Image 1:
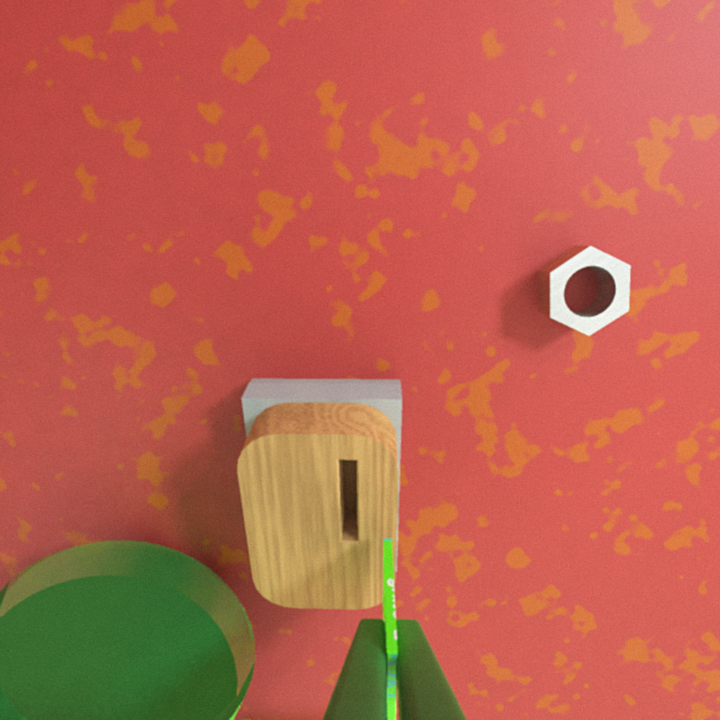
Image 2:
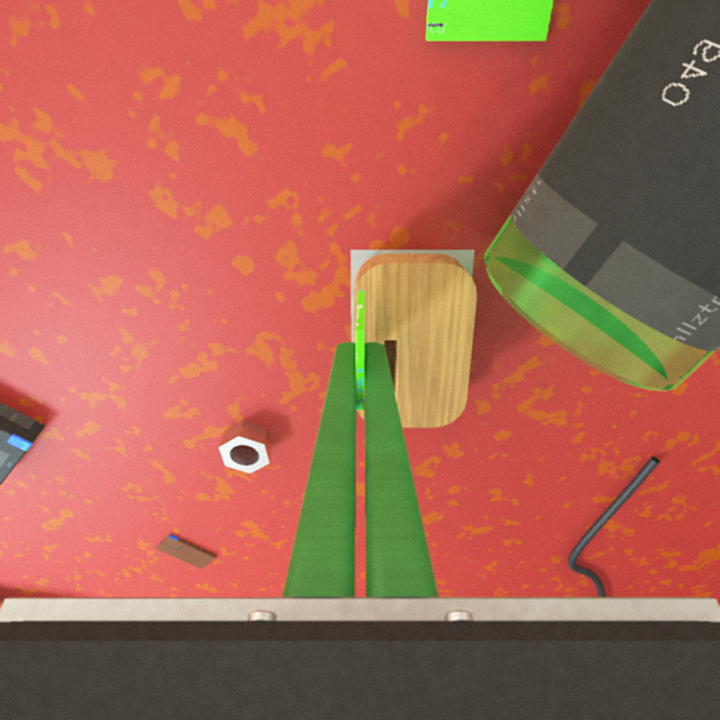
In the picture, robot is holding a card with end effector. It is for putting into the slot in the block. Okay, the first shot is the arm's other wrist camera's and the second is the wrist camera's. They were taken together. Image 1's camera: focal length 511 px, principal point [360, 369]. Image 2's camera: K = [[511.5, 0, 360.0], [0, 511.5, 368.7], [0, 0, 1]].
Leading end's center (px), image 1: [387, 573]
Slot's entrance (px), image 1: [348, 503]
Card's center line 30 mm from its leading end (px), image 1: [390, 684]
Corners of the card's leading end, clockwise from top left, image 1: [383, 537], [391, 537], [390, 607], [382, 607]
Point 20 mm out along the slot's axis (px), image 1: [343, 565]
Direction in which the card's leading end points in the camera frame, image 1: [0.02, -0.40, 0.92]
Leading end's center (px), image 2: [361, 326]
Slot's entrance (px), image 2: [390, 375]
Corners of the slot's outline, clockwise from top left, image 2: [384, 340], [397, 340], [395, 409], [382, 409]
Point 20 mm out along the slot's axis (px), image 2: [393, 403]
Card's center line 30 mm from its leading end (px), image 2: [360, 368]
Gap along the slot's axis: 4.4 mm
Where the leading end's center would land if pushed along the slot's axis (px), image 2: [361, 321]
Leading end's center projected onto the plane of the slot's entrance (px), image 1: [386, 560]
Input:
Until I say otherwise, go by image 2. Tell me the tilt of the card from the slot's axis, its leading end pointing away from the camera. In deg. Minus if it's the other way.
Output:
-3
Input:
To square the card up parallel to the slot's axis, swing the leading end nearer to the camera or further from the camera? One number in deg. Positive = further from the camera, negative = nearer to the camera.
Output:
3
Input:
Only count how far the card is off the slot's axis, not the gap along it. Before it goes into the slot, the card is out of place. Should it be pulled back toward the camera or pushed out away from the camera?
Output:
Pushed out
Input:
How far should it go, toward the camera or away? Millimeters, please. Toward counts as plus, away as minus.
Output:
-20.5 mm
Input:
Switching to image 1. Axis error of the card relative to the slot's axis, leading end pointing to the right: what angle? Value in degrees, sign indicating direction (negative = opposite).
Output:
-1
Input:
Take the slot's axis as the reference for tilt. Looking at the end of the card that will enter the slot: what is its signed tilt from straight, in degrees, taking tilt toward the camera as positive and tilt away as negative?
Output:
-3°
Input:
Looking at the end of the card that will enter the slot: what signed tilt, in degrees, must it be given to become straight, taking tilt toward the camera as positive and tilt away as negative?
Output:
3°
